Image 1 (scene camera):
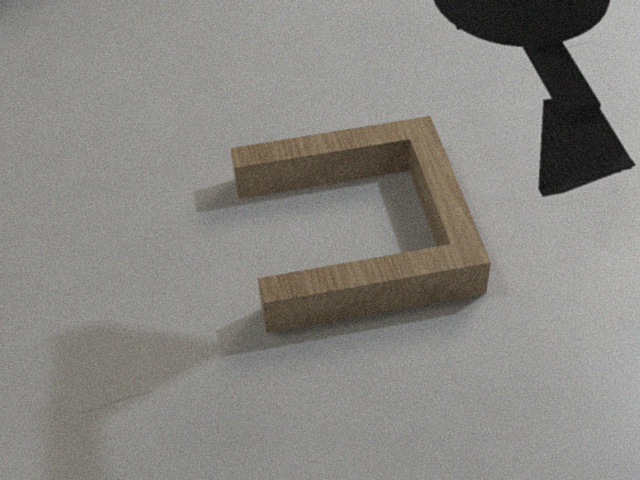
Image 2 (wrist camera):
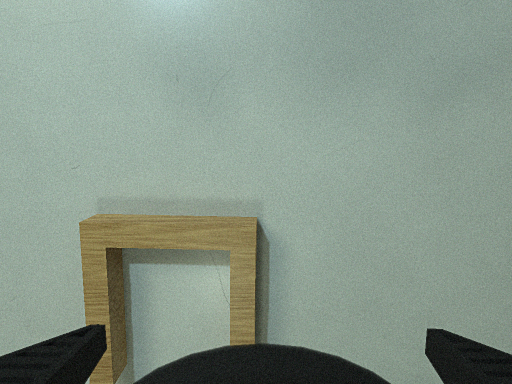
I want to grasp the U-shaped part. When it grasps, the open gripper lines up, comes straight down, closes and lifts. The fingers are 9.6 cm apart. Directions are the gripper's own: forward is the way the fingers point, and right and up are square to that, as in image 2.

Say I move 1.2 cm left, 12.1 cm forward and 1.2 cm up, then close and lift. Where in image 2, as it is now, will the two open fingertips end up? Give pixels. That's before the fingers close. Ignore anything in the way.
(171, 212) and (322, 213)

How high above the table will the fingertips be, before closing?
0.9 cm

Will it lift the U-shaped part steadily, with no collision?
No.

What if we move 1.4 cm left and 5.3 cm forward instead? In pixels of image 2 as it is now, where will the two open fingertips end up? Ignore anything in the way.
(128, 270) and (341, 272)

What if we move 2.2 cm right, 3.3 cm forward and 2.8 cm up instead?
(196, 222) and (451, 223)

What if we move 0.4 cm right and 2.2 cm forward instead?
(144, 303) and (411, 306)
